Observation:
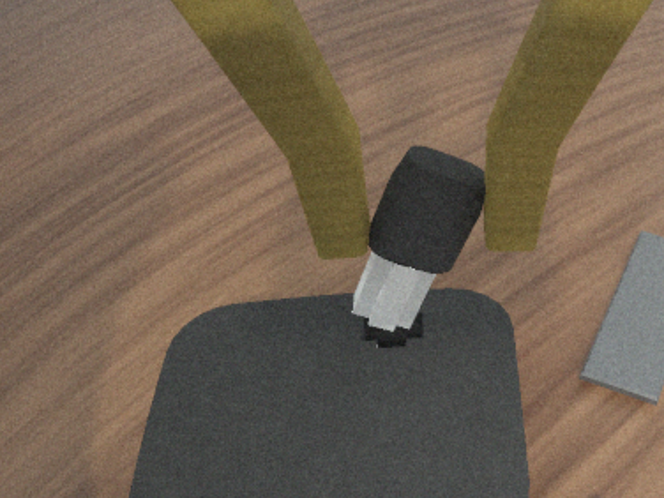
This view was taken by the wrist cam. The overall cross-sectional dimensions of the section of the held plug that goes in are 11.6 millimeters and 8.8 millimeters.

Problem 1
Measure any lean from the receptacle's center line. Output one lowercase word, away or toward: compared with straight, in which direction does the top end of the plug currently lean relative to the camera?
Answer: away

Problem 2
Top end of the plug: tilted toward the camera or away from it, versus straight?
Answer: Away

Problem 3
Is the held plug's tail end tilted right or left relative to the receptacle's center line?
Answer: Right

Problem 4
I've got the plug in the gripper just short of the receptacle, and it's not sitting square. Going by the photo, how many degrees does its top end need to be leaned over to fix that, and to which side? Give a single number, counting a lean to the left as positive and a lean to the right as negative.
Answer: 25°

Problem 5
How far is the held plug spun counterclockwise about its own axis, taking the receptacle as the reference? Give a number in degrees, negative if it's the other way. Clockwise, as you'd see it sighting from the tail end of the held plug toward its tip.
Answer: 0

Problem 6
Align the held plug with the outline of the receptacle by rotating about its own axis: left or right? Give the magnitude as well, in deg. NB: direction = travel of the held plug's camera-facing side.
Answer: 0°

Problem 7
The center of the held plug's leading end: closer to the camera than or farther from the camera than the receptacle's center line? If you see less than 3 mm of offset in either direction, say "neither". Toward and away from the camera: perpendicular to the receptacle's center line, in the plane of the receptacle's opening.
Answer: neither
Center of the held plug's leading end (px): [381, 312]
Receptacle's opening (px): [391, 326]
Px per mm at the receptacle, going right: 5.0
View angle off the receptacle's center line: 45°
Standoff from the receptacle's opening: 0.38 cm
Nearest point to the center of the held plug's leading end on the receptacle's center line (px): [390, 312]
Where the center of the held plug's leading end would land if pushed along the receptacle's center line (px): [383, 325]
